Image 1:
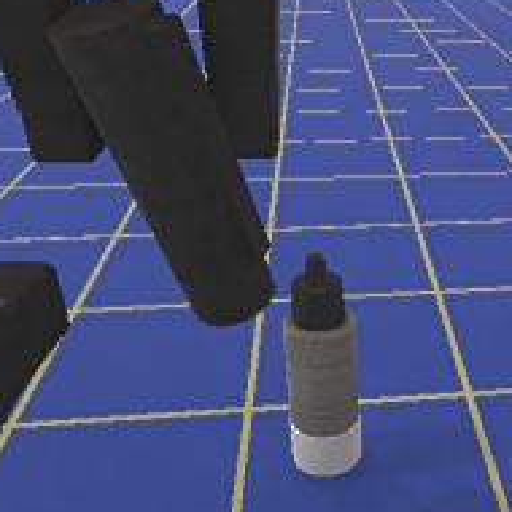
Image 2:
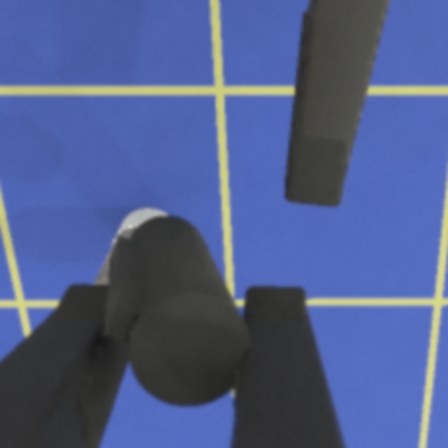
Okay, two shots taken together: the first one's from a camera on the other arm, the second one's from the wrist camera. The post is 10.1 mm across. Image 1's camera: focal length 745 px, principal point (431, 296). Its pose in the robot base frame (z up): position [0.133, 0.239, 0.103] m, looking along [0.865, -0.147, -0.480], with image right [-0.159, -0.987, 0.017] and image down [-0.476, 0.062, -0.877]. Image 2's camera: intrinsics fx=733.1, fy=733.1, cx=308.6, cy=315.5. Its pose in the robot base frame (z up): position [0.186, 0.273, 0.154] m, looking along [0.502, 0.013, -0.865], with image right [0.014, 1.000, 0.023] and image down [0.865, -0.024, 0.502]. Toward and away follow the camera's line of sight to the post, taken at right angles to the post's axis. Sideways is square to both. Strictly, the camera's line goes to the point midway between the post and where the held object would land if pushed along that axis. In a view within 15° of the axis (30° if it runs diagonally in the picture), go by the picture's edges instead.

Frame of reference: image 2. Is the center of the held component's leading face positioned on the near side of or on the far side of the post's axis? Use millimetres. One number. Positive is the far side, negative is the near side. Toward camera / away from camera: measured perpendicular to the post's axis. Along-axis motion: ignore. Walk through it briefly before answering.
Image 2: leading end at (167, 254), post at (109, 342)
Image 1: leading end at (235, 298), post at (315, 256)
Let g be the gap along the axis, d the offset away from image 2's camera, and s the offset to the right in image 2
s ≈ 3.8 mm
In image 2 it looks -16.3 mm out along the axis: 0.57 g + 0.82 d - 0.02 s = -16.3
In image 1 it looks -5.8 mm out along the axis: 0.9 g + 0.39 d + 0.18 s = -5.8
Solving: g = 2.0 mm, d = -21.1 mm
=> -21.1
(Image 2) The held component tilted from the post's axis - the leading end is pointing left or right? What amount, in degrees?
7° left
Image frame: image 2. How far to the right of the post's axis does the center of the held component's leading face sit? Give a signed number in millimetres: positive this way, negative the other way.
3.8
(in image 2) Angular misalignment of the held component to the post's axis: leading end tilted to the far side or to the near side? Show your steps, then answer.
Leading end at (167, 254)
30 mm back along its center line: (180, 310)
If it were straight, that would be at (132, 357)
The difference has a component of 54.5 px to the near side
At about 6.82 px/mm, that's 54.5 / 6.82 = 8.0 mm
Its rear end leans asin(8.0 / 30) = 15° that way, so its leading end points to the far side
=> far side
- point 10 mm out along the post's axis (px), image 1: (311, 203)
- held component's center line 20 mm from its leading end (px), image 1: (185, 190)
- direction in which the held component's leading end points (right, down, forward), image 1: [0.17, 0.73, 0.66]
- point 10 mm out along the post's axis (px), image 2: (96, 374)
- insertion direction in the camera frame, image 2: [-0.02, -0.50, 0.86]
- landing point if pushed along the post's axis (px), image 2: (168, 249)
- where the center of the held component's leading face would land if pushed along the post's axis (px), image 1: (237, 309)
